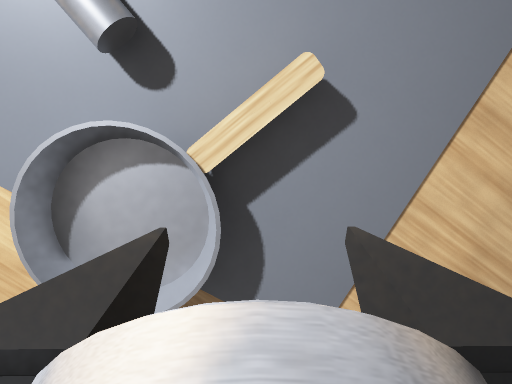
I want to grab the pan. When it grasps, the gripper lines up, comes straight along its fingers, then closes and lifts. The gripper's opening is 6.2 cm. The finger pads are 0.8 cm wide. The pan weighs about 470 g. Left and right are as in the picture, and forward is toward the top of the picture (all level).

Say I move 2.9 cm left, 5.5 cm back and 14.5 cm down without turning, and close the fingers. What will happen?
It swings in the fingers, since they grip too far from its center of mass.
